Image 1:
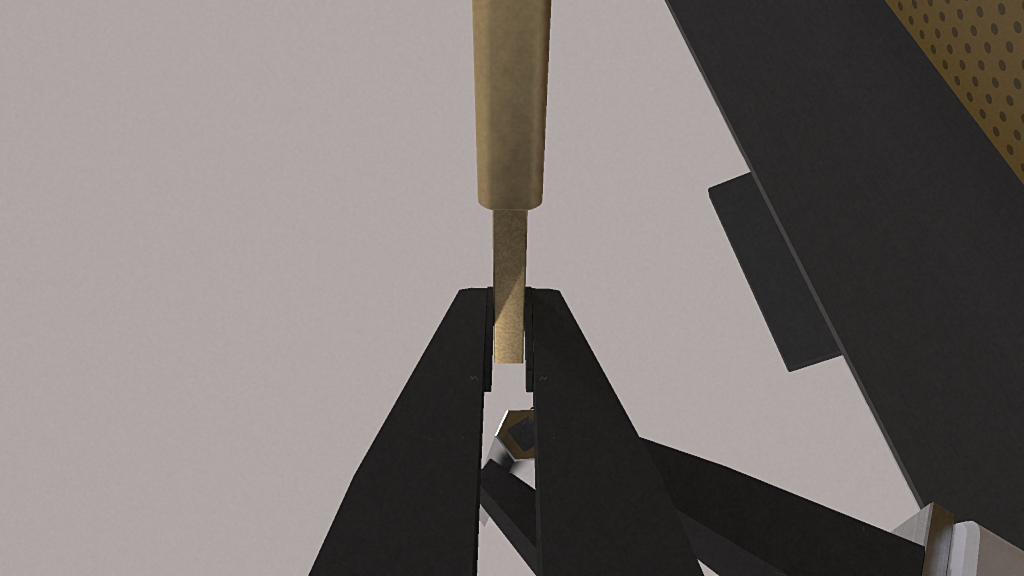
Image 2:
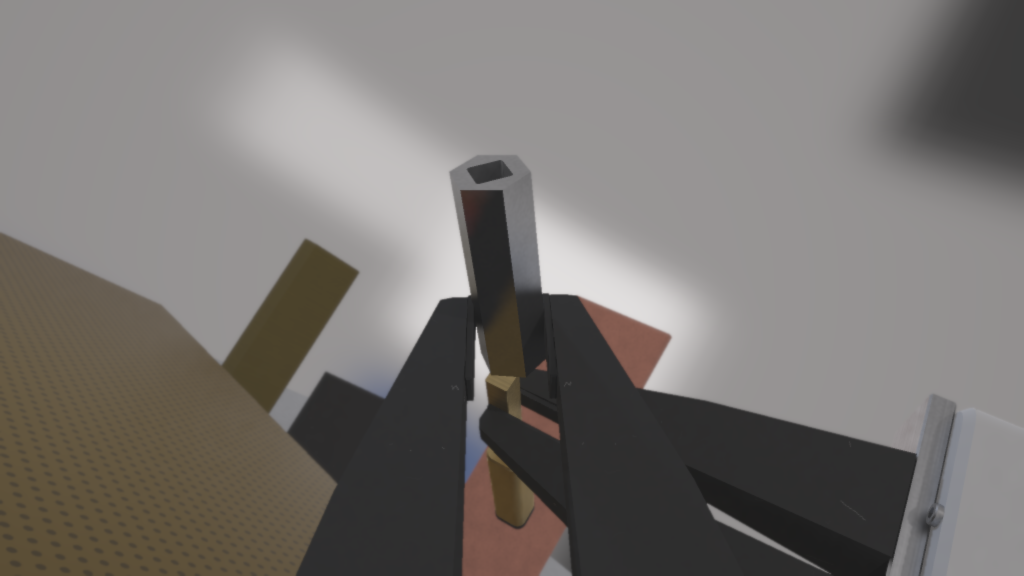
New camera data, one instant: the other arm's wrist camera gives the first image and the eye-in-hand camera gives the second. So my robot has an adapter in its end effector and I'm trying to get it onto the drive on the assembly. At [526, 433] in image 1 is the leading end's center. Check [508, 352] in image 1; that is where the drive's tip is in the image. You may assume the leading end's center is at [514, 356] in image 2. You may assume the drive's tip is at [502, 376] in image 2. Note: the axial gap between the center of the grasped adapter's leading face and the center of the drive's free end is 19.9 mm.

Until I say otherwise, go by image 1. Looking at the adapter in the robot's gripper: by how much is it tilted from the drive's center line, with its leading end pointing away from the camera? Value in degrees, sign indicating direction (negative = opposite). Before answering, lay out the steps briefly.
Leading end at [526, 433]
20 mm back along its center line: [510, 468]
If it were straight, that would be at [524, 482]
The difference has a component of 12.0 px farther from the camera
At about 3.44 px/mm, that's 12.0 / 3.44 = 3.5 mm
Its rear end leans asin(3.5 / 20) = 10° that way, so its leading end points closer to the camera
So: -10
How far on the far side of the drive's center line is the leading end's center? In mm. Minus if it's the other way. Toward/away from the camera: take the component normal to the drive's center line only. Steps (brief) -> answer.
Image 1: leading end at [526, 433], drive at [508, 352]
Image 2: leading end at [514, 356], drive at [502, 376]
Let g be the gap along the axis, d the offset away from image 1's camera, and s the offset to the right in image 1
s ≈ 4.3 mm
In image 1 it looks 18.6 mm out along the axis: 0.69 g - 0.73 d + 0.02 s = 18.6
In image 2 it looks 4.0 mm out along the axis: 0.52 g + 0.49 d - 0.7 s = 4.0
Solving: g = 19.8 mm, d = -6.7 mm
So: -6.7
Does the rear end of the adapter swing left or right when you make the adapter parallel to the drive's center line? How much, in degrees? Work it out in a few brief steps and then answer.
Leading end at [526, 433]
20 mm back along its center line: [510, 468]
If it were straight, that would be at [524, 482]
The difference has a component of 14.3 px left
At about 3.96 px/mm, that's 14.3 / 3.96 = 3.6 mm
Its rear end leans asin(3.6 / 20) = 10° that way, so its leading end points right
So: right, 10 degrees
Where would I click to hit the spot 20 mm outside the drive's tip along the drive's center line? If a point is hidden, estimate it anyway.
[508, 410]
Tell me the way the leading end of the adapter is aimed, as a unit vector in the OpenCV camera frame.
[0.19, -0.61, -0.77]
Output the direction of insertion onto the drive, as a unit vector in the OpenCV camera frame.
[0.01, -0.76, -0.65]
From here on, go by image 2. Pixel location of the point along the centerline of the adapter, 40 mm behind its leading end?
[492, 192]
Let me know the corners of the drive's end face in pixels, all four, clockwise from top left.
[497, 360], [519, 371], [506, 391], [484, 380]
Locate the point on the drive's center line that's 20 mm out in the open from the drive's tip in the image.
[497, 329]
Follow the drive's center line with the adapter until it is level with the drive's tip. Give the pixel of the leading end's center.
[517, 401]
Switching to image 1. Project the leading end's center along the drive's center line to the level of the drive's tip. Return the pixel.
[528, 376]
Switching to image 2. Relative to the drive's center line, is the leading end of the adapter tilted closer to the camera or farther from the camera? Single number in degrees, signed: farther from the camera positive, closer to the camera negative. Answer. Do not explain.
-14
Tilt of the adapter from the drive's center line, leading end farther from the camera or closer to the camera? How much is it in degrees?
closer, 14 degrees
